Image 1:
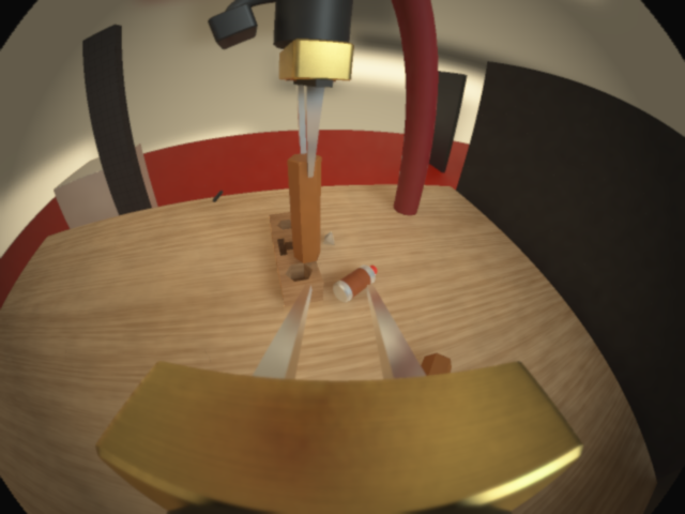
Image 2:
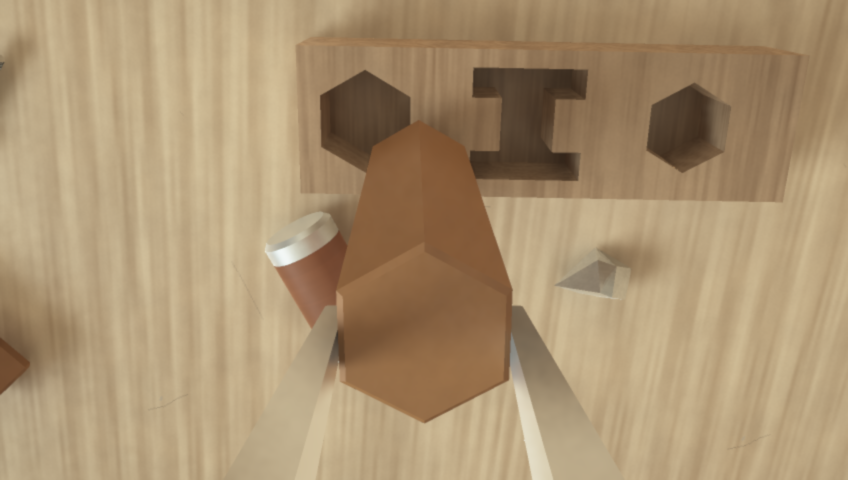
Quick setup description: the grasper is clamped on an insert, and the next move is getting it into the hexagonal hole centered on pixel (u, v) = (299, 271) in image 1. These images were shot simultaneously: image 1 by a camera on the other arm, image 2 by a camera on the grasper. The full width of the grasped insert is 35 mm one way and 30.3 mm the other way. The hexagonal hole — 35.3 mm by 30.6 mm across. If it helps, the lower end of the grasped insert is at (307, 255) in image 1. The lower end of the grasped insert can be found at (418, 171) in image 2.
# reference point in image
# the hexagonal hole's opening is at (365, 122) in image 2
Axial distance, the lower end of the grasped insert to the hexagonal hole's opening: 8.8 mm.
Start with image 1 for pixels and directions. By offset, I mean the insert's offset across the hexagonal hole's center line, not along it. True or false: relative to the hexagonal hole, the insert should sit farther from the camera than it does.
False
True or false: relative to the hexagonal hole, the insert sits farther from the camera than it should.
True
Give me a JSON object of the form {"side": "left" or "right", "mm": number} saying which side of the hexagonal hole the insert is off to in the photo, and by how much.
{"side": "right", "mm": 11}
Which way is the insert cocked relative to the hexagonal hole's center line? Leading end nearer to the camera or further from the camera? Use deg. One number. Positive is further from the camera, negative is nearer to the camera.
-1
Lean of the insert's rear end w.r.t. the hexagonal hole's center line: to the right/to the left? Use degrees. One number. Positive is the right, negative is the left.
-1
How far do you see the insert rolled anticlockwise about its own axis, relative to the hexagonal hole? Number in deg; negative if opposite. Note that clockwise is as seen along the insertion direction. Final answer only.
+1
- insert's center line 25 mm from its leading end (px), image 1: (306, 239)
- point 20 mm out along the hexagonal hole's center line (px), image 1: (298, 259)
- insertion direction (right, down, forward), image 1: [-0.07, 0.74, 0.67]
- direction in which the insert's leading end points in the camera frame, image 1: [-0.05, 0.75, 0.66]
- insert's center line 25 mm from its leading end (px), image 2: (419, 190)
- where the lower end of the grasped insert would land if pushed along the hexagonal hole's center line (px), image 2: (419, 165)
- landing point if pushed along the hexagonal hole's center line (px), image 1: (307, 260)
